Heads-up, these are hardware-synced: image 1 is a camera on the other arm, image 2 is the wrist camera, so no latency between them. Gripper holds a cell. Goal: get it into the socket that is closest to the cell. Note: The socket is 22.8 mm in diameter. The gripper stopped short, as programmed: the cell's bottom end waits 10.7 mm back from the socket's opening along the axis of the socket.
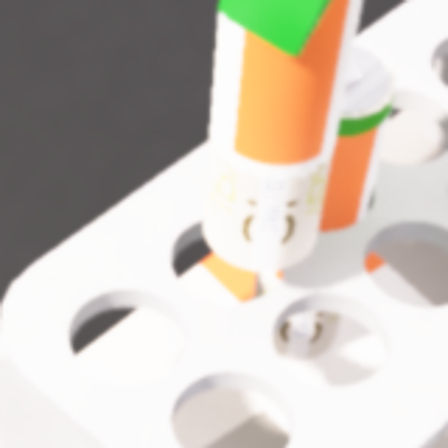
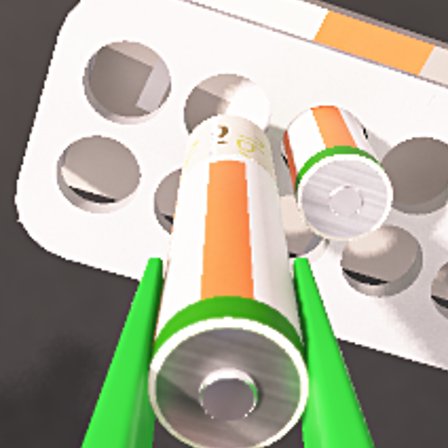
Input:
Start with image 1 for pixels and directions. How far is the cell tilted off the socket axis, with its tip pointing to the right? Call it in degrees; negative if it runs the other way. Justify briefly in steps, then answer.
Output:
Tip at (260, 229)
30 mm back along its center line: (278, 95)
If it were straight, that would be at (278, 95)
The difference has a component of 0.0 px to the right
At about 6.09 px/mm, that's 0.0 / 6.09 = 0.0 mm
Its rear end leans asin(0.0 / 30) = 0° that way
=> 0
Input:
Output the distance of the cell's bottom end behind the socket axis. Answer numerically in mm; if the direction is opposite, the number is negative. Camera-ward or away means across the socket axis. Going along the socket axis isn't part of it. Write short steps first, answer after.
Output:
Image 1: tip at (260, 229), socket at (227, 259)
Image 2: tip at (228, 154), socket at (227, 115)
Let g be the gap along the axis, d the offset away from image 1's camera, and s the offset to the right in image 1
s ≈ 5.6 mm
In image 1 it looks 6.0 mm out along the axis: 0.68 g + 0.73 d - 0.01 s = 6.0
In image 2 it looks 0.3 mm across the axis (right is positive): 0.94 d + 0.34 s = 0.3
Solving: g = 10.7 mm, d = -1.7 mm
=> -1.7
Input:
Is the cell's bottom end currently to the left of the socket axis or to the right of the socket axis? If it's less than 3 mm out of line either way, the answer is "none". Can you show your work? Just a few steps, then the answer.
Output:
Tip at (260, 229), socket at (227, 259)
Gap along the axis ≈ 10.7 mm
Pushed straight in, it lands at (255, 269)
Its miss has a component of 28.8 px to the right
Scale that way ≈ 5.12 px/mm
Offset = 28.8 / 5.12 = 5.6 mm
=> right
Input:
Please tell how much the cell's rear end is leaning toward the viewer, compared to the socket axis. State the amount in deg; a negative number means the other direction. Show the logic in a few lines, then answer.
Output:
Tip at (260, 229)
30 mm back along its center line: (278, 95)
If it were straight, that would be at (278, 95)
The difference has a component of 0.0 px away from the viewer
At about 4.24 px/mm, that's 0.0 / 4.24 = 0.0 mm
Its rear end leans asin(0.0 / 30) = 0° that way
=> 0
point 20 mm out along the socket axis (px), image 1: (235, 180)
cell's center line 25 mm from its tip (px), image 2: (228, 207)
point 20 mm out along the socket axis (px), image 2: (227, 148)
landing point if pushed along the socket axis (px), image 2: (228, 136)
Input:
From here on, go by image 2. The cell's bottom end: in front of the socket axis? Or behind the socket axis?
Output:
behind
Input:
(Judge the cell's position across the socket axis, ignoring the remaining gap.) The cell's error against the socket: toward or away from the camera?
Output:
Away
